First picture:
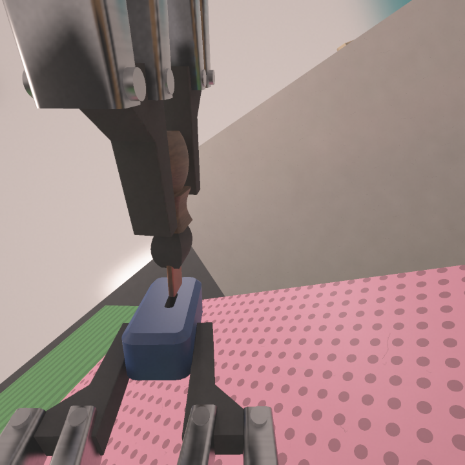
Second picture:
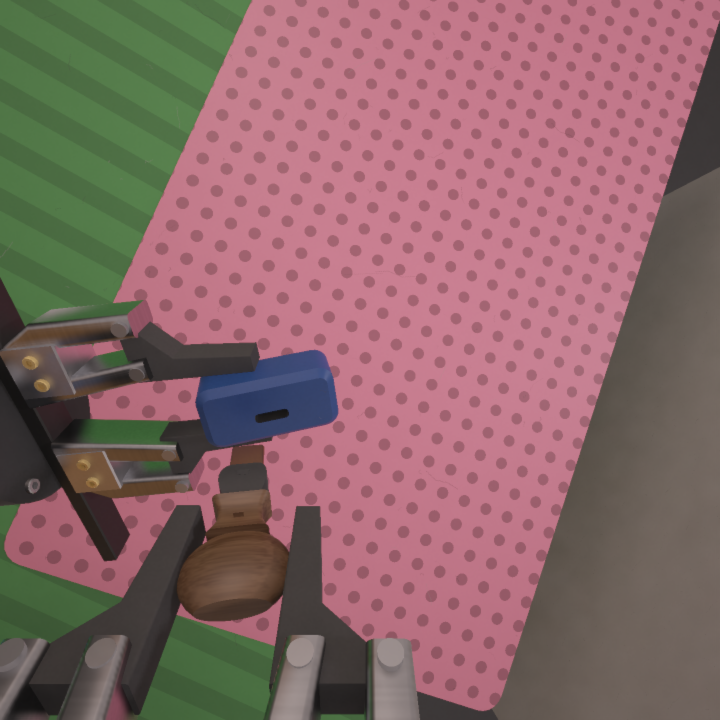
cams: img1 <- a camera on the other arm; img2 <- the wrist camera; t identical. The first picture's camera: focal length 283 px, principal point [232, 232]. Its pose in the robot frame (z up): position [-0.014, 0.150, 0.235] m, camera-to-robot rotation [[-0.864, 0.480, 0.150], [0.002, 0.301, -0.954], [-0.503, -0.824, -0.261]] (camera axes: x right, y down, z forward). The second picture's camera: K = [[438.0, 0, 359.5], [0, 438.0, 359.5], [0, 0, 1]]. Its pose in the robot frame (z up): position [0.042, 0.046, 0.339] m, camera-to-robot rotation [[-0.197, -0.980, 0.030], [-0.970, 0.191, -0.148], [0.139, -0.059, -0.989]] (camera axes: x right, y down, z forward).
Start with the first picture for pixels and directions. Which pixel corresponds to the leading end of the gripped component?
[175, 289]
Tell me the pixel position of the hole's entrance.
[171, 300]
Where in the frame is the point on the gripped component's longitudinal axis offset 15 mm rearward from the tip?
[173, 249]
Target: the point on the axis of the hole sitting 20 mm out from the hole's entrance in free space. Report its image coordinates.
[167, 250]
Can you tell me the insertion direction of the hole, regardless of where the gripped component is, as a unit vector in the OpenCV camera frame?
[0.01, 0.95, 0.30]
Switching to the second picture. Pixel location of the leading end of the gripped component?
[248, 448]
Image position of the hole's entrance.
[272, 415]
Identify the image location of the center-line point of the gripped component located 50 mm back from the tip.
[232, 608]
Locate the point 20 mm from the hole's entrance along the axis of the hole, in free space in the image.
[275, 455]
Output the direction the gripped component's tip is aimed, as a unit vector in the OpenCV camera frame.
[-0.16, -0.47, 0.87]
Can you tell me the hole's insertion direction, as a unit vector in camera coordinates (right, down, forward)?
[-0.22, -0.44, 0.87]
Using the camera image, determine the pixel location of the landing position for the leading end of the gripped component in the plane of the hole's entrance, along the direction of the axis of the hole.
[248, 431]
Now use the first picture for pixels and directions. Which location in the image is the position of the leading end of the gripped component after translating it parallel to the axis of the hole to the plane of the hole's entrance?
[177, 312]
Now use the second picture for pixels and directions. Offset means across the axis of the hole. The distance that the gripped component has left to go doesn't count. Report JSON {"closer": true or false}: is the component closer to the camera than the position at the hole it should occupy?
{"closer": false}
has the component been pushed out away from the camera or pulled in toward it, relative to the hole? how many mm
pushed out away from the camera, 5.1 mm
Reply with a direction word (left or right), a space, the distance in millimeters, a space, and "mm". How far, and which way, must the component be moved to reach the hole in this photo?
right 7.4 mm
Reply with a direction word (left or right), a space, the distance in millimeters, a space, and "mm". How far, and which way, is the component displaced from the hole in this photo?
left 7.4 mm
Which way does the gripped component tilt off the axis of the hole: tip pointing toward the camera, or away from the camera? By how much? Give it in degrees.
Toward, 2 degrees
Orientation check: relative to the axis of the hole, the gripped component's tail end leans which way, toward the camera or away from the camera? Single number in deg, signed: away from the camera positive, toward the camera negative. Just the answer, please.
2
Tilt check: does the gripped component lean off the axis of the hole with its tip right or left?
Right
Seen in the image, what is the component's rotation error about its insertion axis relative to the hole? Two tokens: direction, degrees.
clockwise 7
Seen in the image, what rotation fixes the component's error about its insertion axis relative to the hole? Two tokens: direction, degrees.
anticlockwise 7
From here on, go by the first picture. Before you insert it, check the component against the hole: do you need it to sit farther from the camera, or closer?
Farther
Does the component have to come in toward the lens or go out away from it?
out
